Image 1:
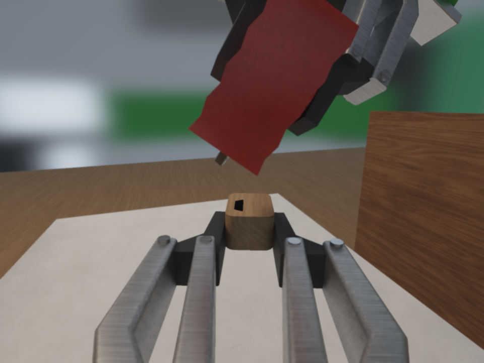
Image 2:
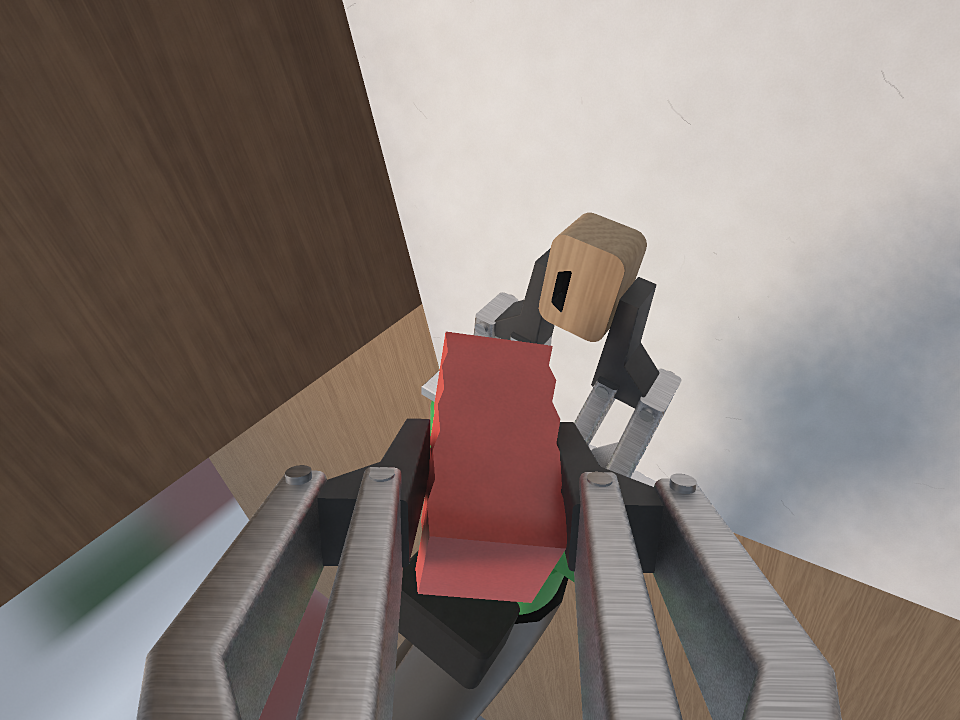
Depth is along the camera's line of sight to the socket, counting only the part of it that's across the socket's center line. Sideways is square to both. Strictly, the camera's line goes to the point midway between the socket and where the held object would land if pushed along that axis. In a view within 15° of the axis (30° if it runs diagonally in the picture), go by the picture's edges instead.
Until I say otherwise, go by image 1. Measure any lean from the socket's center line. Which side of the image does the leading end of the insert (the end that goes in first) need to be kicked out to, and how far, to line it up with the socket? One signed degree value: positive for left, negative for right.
-33°

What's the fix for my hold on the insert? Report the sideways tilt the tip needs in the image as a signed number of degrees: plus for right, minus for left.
33°

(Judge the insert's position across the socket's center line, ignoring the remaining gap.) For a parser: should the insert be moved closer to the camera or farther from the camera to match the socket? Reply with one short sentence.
It should be moved farther from the camera.

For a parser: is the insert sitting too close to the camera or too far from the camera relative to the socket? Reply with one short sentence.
It is too close to the camera.

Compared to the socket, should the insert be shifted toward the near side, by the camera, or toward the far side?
Toward the far side, 14.0 mm.

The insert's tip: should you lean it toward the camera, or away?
toward

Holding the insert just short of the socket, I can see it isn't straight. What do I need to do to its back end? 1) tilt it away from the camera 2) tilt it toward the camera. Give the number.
1

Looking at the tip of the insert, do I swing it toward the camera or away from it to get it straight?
Toward

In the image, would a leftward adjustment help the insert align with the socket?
No

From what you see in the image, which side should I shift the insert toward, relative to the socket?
The right
